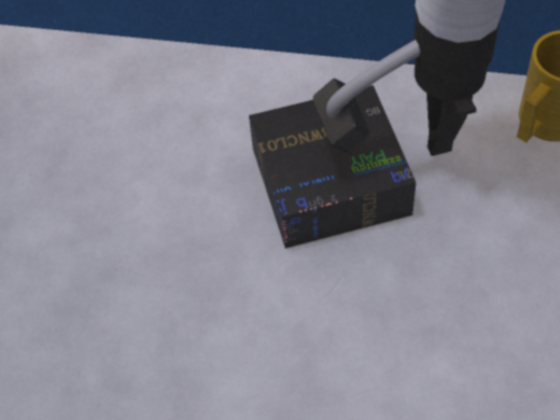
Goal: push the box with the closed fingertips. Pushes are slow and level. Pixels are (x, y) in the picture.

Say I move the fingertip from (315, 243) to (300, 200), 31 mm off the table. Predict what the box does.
It slides, and turns clockwise by about 15° (seen from above).
